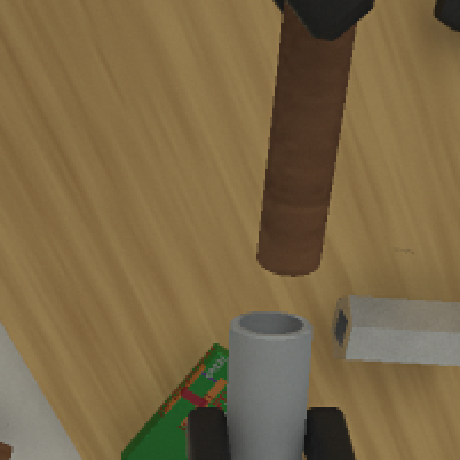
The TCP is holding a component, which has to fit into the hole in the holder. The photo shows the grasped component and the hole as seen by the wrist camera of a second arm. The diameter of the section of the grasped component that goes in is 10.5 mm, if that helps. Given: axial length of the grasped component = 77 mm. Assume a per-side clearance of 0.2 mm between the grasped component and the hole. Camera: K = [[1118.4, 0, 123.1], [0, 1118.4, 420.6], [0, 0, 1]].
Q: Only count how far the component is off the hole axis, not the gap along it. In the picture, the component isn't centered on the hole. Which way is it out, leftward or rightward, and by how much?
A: Rightward, 2.2 mm
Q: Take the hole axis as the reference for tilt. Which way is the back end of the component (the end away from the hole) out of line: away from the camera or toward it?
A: Toward it
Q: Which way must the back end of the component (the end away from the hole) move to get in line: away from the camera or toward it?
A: Away from the camera
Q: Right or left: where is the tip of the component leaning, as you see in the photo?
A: left
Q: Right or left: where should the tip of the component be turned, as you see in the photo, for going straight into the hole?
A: right
